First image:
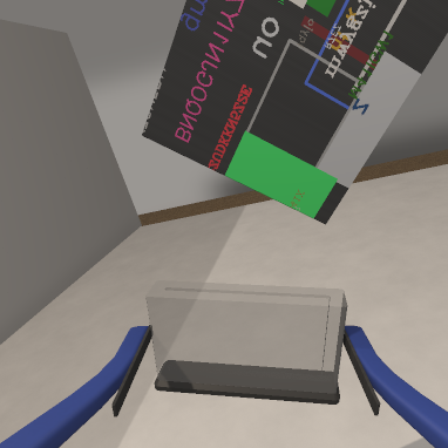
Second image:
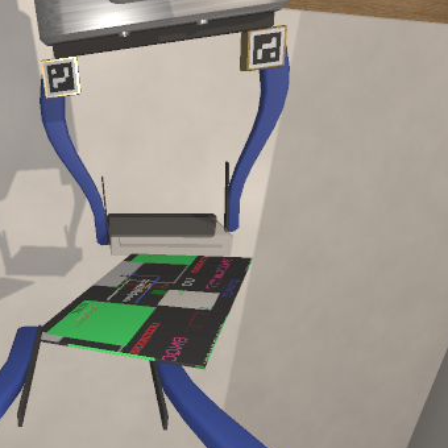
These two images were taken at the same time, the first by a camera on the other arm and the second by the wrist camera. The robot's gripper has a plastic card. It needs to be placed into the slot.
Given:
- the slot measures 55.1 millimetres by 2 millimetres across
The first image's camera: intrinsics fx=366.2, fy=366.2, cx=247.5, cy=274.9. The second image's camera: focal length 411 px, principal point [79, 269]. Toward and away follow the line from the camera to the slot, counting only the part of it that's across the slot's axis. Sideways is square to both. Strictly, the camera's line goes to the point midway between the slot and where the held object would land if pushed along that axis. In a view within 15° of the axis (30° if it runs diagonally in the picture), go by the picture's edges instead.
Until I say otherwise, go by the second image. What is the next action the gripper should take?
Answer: Tilt the plastic card's tail end 23 deg right and 15 deg farther from the camera, pivoting on its tip. Roll it 8 deg clockwise, as seen from its tail end. Shift the plastic card 4.6 mm left and 7.0 mm farther from the camera. Then guide it straight in.
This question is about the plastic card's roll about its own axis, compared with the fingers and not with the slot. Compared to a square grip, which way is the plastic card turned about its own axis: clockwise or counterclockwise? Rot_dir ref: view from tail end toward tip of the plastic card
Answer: Counterclockwise
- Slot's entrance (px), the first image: [245, 292]
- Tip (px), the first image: [239, 182]
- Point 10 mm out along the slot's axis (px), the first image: [245, 265]
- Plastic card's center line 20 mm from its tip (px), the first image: [274, 109]
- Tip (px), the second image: [187, 256]
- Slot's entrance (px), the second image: [171, 245]
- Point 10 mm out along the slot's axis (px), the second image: [174, 252]
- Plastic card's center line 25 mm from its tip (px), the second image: [171, 275]
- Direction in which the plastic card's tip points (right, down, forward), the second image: [0.48, -0.34, 0.81]
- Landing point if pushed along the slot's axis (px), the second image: [173, 230]
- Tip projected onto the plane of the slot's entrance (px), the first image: [241, 305]
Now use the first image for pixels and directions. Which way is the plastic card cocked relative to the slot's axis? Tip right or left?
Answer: Left
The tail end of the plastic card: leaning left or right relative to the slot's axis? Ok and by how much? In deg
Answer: 26 deg right
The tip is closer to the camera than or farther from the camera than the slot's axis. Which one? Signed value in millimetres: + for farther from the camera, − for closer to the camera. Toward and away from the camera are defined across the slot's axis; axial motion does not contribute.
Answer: -8.2
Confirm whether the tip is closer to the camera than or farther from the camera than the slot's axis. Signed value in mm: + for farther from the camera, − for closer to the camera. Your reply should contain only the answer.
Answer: -8.2
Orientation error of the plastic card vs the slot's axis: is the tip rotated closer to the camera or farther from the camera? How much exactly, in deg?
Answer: 4 deg farther
